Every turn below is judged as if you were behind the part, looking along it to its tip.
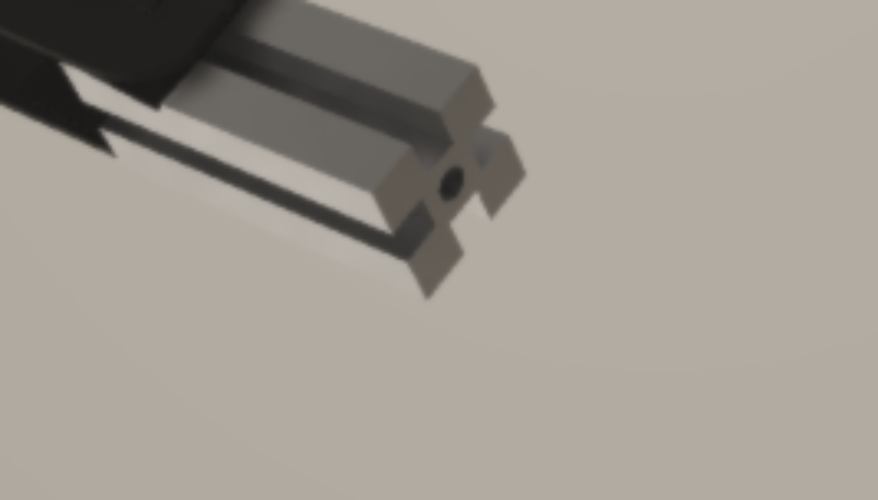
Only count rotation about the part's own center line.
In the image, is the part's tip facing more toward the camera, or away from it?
Toward
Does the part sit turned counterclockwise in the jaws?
Yes
